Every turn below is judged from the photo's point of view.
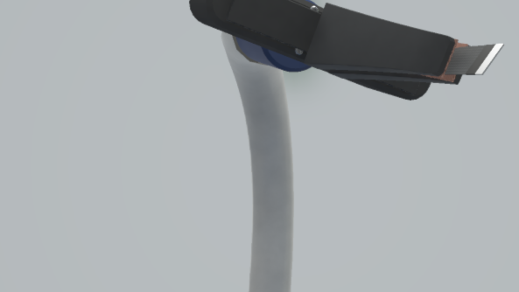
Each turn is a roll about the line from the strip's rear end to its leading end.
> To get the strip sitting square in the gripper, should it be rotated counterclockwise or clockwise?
counterclockwise

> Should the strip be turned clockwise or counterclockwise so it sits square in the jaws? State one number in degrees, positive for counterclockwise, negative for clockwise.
19
